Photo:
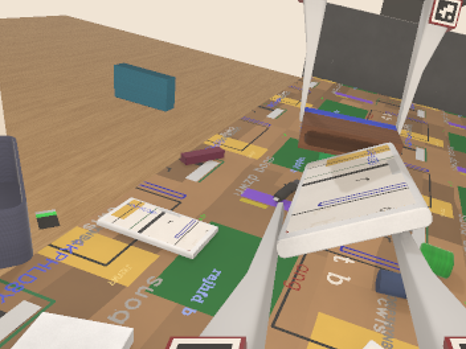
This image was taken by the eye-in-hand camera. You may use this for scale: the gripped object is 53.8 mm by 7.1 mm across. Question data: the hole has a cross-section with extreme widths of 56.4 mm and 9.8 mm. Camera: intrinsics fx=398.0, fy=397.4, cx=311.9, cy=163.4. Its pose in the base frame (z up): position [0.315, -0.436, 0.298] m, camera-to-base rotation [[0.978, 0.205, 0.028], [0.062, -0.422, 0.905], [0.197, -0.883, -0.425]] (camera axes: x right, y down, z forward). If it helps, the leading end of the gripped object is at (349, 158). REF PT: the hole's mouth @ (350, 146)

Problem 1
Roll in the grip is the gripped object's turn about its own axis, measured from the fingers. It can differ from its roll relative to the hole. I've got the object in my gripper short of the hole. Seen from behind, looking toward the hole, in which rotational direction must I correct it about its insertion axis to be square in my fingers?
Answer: Clockwise
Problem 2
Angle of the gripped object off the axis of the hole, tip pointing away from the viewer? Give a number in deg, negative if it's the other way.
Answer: 12
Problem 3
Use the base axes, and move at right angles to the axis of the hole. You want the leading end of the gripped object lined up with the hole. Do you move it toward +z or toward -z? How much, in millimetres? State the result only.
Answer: +z, 4.4 mm
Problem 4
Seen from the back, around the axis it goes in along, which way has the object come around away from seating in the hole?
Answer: Counterclockwise
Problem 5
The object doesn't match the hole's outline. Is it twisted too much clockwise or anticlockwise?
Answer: anticlockwise
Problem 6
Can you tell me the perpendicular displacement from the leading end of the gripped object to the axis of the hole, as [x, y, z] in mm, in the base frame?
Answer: [-0.2, -0.1, 4.4]
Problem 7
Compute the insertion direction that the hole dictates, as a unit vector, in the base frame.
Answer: [-0.04, 1.00, 0.02]
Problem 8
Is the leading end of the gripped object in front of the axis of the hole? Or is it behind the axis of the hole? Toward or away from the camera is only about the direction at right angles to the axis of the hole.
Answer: Behind
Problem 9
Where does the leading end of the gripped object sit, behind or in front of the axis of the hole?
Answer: Behind
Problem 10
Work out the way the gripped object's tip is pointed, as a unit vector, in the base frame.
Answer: [0.06, 0.98, -0.17]
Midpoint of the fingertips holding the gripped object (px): (334, 207)
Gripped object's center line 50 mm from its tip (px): (350, 183)
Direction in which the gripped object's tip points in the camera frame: [0.08, -0.25, 0.96]
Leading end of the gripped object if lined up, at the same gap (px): (351, 151)
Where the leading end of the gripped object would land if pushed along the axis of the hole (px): (348, 153)
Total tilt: 12°
